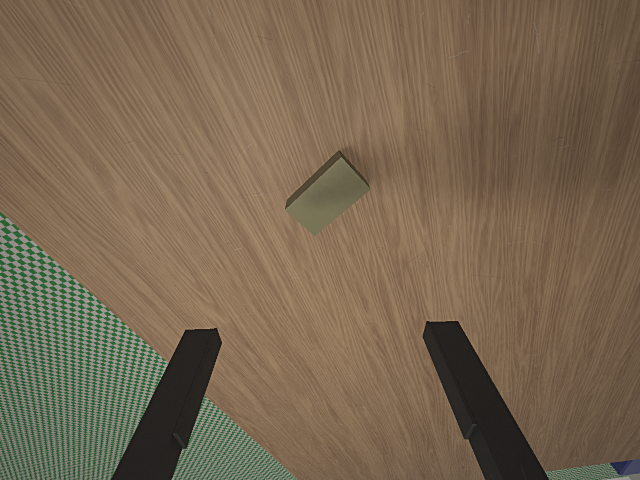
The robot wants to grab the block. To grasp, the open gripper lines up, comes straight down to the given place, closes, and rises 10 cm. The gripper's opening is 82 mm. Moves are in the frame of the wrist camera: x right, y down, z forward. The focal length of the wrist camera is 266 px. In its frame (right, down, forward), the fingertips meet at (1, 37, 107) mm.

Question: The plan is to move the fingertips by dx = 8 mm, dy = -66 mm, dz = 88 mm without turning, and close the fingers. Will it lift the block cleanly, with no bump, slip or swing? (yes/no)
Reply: yes
